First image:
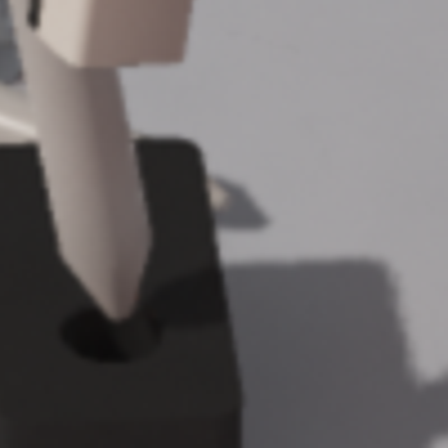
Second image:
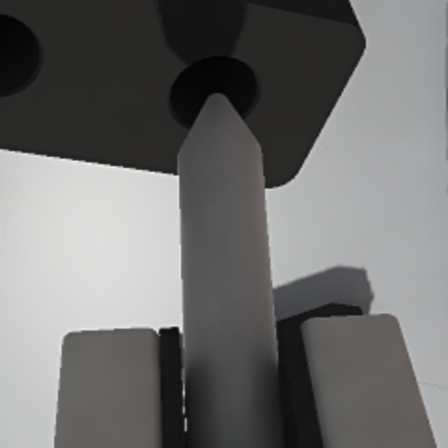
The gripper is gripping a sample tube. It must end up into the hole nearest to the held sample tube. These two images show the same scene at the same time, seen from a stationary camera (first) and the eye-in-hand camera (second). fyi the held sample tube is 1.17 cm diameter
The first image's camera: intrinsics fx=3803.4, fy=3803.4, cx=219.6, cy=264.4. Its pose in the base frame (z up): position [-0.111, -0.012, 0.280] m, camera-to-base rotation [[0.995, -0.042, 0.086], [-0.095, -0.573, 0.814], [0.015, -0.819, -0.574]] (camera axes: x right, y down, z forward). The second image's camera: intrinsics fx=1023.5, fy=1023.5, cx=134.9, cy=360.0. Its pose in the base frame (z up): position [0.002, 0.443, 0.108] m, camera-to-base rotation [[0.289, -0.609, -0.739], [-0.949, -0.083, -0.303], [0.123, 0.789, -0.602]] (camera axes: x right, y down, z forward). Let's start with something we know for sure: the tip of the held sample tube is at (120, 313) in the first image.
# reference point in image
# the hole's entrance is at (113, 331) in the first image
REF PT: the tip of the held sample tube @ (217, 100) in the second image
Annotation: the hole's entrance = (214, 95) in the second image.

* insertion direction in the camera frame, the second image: [-0.12, -0.79, 0.60]
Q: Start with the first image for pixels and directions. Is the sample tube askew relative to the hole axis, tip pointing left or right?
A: right
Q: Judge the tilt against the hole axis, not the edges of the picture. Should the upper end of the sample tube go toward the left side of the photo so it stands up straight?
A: No
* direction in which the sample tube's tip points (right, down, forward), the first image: [0.15, 0.84, 0.51]
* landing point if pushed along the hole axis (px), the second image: (214, 89)
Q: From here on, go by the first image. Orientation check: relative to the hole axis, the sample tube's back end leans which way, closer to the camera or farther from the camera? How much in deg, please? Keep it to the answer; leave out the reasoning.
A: farther, 3.9 deg
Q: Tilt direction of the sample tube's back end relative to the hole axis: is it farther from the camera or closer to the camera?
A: farther
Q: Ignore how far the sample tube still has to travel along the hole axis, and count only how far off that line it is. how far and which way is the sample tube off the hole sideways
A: 0.9 mm right
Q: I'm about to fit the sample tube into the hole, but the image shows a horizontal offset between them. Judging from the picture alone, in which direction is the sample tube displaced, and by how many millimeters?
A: Right, 0.9 mm.
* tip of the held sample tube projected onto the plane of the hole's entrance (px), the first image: (120, 329)
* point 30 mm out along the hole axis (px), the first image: (112, 138)
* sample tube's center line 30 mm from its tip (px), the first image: (80, 114)
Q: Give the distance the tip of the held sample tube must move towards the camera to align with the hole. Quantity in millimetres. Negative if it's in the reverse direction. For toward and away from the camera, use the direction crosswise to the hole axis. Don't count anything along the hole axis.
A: +0.5
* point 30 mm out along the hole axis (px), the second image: (253, 240)
